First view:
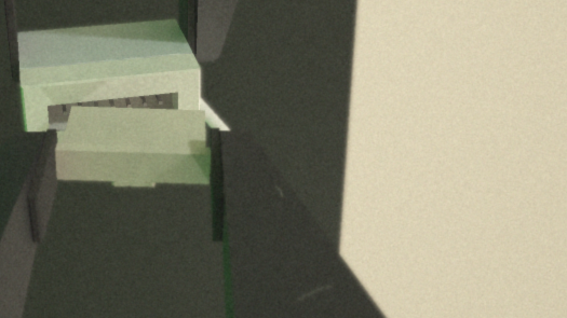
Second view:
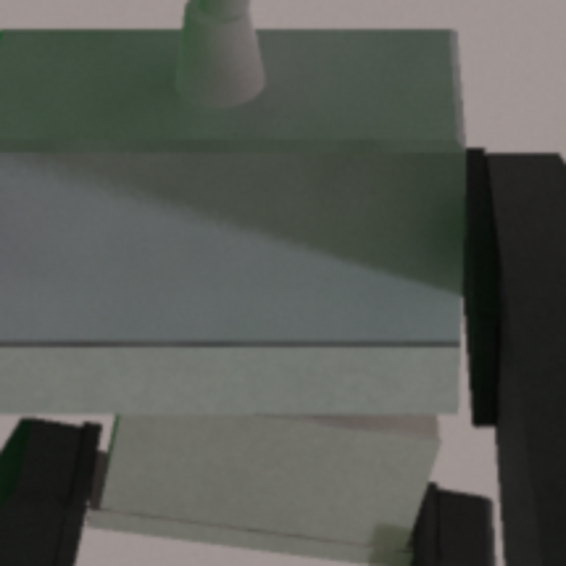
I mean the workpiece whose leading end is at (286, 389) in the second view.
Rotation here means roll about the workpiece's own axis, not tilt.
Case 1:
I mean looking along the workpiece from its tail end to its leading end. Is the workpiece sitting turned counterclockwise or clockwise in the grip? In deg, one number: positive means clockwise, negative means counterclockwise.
2
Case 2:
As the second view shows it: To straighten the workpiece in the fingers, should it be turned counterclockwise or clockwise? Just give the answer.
Clockwise
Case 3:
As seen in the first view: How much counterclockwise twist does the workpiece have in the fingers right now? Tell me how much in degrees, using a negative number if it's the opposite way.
-2
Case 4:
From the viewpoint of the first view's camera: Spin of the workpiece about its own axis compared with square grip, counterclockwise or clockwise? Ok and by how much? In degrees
Clockwise, 2°
